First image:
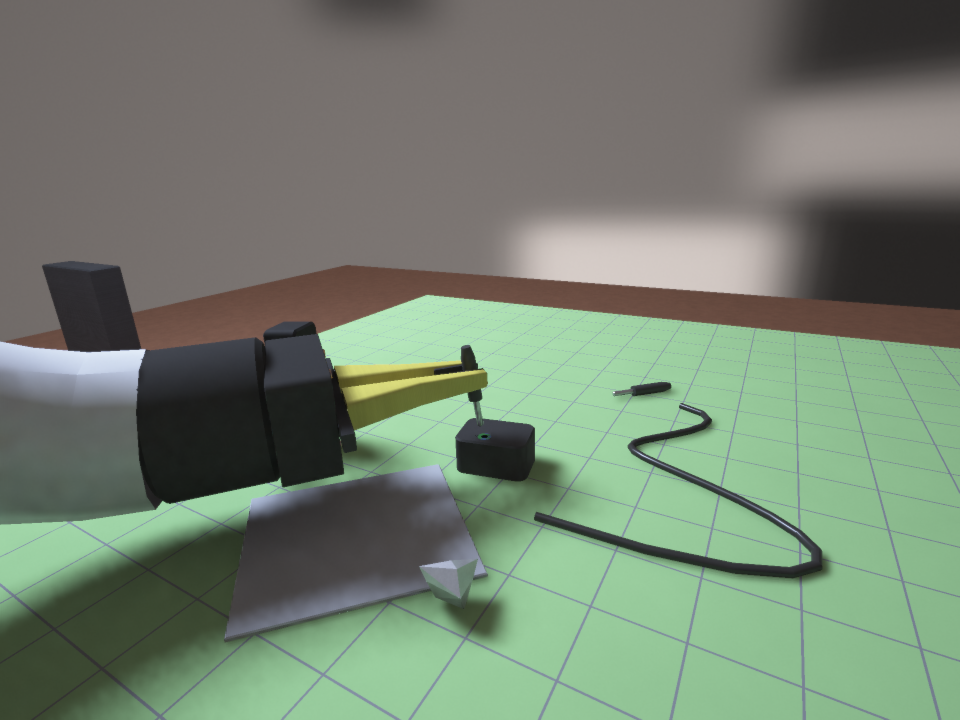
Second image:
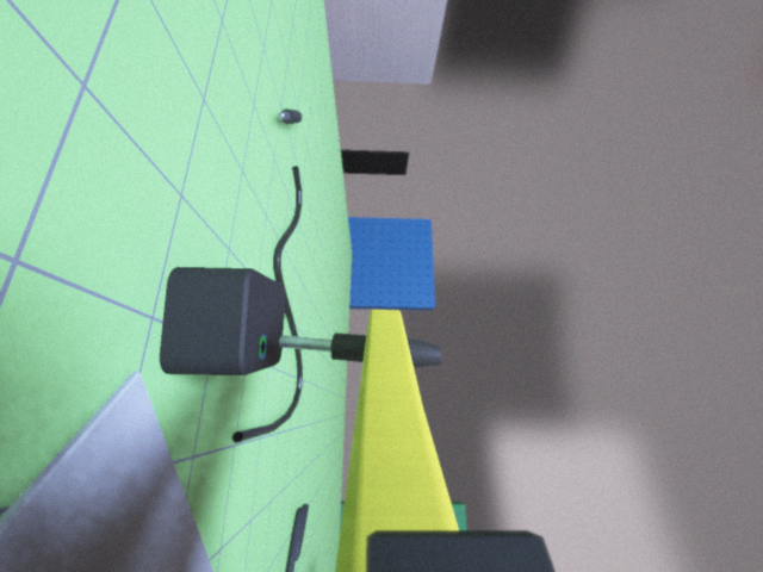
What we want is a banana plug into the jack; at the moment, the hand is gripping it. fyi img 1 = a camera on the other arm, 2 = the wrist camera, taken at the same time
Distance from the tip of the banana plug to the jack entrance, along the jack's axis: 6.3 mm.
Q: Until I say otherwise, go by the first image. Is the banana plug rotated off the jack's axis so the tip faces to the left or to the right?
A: right
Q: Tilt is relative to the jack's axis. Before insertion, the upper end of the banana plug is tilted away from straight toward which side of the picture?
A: Left
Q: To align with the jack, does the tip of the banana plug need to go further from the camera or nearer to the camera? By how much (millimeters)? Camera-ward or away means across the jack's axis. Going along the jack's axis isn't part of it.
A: nearer, 3 mm
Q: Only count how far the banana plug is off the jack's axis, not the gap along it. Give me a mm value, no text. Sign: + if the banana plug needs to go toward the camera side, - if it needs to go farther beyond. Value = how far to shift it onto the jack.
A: 3
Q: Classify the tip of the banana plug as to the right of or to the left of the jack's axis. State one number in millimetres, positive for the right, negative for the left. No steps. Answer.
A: -2
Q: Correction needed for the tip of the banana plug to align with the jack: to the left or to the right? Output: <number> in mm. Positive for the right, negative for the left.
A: +2
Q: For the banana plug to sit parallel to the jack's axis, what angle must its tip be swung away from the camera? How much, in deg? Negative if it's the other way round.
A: -1.3
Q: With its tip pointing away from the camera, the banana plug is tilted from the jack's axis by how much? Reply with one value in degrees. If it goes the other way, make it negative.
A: +1.3
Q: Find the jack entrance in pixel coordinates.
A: [484, 436]
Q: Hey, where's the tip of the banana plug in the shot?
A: [480, 425]
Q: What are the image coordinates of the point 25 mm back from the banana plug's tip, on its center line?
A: [473, 388]
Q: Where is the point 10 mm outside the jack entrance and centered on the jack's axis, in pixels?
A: [484, 421]
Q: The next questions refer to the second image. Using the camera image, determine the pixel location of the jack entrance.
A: [262, 347]
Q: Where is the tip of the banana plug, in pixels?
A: [280, 341]
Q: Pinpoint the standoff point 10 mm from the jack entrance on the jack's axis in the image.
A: [293, 347]
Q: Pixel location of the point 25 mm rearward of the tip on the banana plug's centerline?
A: [355, 347]
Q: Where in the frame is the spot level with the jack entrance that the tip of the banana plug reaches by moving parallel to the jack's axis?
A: [260, 340]
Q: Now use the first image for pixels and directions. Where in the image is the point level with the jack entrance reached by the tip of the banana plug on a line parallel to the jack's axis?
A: [480, 434]
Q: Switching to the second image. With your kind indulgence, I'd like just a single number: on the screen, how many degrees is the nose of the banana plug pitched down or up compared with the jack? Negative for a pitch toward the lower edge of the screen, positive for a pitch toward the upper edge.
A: +4.0°
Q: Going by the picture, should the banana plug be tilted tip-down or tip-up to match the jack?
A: tip-down
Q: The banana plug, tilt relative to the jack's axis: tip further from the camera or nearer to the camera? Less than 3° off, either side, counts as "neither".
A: further
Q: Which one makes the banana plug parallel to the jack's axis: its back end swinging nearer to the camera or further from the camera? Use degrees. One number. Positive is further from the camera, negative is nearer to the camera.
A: +6.9
